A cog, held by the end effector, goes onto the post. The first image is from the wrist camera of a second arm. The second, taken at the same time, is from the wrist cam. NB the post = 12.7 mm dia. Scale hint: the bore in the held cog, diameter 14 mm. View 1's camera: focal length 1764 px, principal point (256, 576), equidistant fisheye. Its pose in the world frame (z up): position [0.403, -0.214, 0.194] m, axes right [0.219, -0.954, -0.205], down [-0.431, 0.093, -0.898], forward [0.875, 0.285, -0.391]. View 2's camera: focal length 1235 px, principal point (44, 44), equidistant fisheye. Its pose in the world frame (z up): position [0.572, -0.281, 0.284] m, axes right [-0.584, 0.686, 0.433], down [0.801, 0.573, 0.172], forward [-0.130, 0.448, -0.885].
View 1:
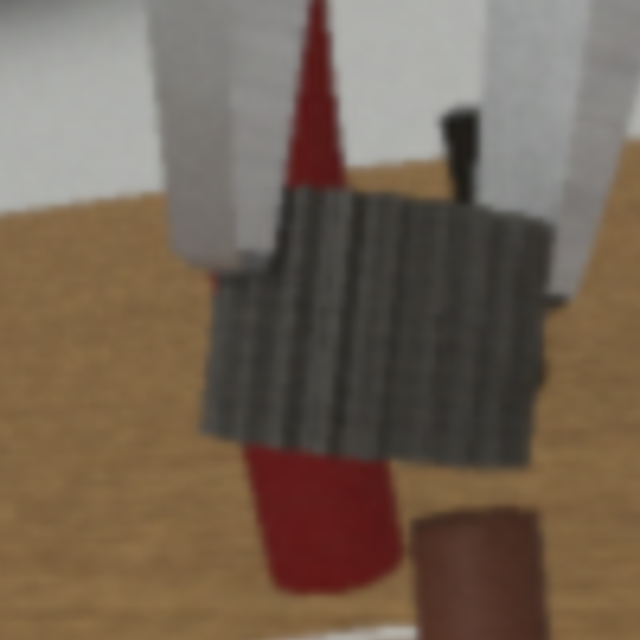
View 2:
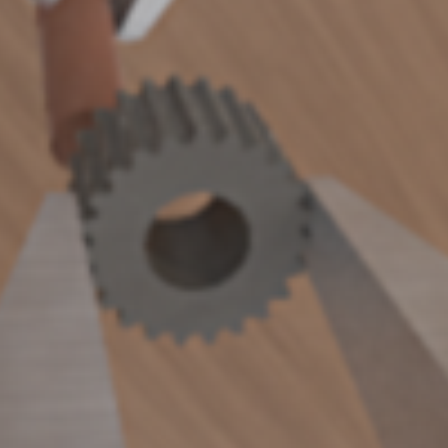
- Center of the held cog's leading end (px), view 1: (363, 450)
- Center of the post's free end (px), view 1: (474, 518)
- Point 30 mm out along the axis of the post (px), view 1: (448, 218)
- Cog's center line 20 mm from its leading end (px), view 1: (386, 236)
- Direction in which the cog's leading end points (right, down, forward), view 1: [-0.10, 0.99, 0.13]
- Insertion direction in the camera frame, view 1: [0.06, 0.99, -0.12]
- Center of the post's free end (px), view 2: (92, 142)
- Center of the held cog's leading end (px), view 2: (173, 173)
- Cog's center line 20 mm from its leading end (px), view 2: (195, 234)
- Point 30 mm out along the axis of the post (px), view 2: (114, 288)
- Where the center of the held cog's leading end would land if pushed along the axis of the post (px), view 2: (167, 146)
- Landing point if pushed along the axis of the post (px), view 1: (368, 517)

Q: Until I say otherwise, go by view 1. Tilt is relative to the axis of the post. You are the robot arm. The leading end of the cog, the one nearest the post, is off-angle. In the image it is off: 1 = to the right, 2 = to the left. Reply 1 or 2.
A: 2

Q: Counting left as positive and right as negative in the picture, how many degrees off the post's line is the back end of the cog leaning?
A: -11°

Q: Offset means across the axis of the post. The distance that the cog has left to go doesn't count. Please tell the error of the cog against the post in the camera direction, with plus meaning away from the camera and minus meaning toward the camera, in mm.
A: -5.4 mm

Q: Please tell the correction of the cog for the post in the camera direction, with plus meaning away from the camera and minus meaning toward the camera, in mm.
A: +5.4 mm

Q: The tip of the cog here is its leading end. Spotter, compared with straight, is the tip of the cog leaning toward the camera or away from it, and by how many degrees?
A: Away from the camera, 14°

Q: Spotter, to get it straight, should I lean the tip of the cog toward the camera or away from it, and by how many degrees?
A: Toward the camera, 14°

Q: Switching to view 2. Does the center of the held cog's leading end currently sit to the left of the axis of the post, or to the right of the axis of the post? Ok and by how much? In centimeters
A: Right, 1.08 cm

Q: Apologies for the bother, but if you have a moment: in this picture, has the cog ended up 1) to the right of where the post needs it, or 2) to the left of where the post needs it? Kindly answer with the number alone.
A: 1
